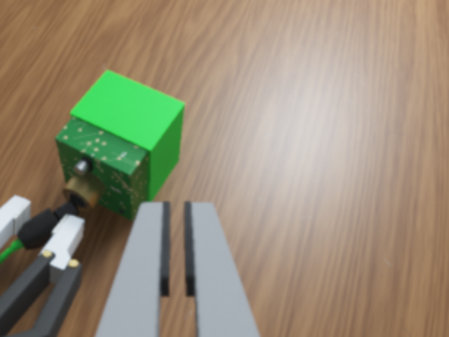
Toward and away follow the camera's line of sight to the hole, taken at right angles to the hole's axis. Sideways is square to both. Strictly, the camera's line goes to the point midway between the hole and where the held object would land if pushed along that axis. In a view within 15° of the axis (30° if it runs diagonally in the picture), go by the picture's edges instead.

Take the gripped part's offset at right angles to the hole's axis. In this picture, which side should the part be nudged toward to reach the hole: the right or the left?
It should be nudged toward the left.

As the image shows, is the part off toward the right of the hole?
Yes

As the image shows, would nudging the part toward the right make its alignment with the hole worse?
Yes

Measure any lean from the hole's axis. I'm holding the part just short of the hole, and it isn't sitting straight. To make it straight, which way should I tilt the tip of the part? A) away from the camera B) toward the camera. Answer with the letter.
A

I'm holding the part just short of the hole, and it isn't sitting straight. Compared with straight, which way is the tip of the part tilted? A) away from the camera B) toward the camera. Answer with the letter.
B

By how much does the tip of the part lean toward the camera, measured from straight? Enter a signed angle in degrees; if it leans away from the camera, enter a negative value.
15°

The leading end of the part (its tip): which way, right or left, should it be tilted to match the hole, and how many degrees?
Left, 21°

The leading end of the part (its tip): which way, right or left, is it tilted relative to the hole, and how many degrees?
Right, 21°
